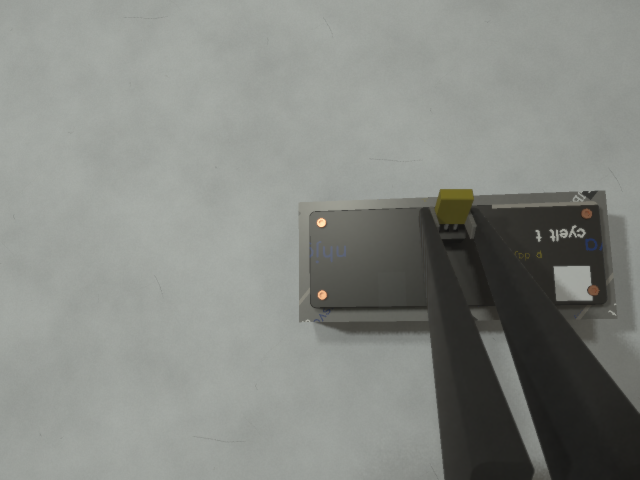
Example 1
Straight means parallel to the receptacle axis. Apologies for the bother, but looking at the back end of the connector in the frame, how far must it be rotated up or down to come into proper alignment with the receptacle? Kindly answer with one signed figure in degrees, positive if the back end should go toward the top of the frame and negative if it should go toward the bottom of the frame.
-23°
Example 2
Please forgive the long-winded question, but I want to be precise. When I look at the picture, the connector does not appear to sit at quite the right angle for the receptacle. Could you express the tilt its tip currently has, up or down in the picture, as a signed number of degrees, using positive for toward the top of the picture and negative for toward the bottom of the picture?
-23°
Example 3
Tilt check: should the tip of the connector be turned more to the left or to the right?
right
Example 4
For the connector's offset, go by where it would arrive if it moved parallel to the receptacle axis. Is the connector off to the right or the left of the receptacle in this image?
The left
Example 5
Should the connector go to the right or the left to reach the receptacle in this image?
The right
